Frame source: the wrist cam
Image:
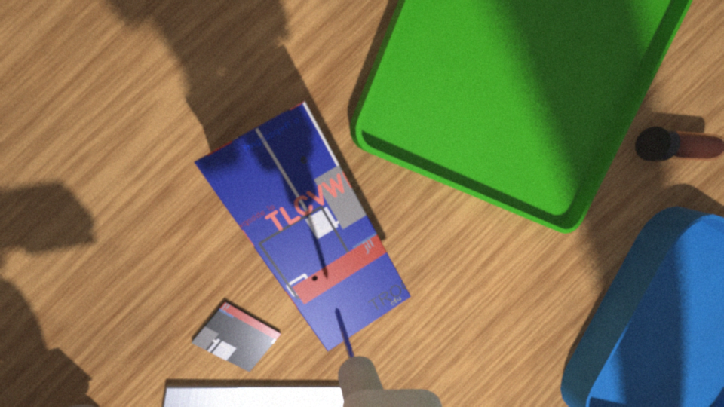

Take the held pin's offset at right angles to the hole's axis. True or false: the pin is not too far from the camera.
False
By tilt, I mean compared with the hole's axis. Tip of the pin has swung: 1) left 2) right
2
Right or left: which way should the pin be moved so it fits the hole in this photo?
left
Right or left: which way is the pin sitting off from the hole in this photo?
right
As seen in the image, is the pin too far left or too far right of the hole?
Too far right
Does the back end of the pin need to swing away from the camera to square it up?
Yes
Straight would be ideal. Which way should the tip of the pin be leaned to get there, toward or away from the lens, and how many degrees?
Toward the lens, 6°
